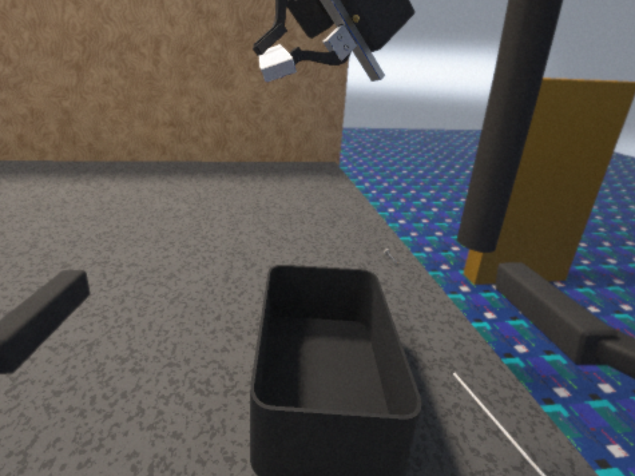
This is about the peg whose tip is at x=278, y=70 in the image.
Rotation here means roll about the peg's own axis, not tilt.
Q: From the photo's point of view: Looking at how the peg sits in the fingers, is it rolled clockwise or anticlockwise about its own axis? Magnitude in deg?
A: clockwise, 20 deg

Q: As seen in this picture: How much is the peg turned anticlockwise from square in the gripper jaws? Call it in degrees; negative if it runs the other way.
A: -20

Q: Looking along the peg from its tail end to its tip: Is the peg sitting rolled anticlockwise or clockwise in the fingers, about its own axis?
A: anticlockwise
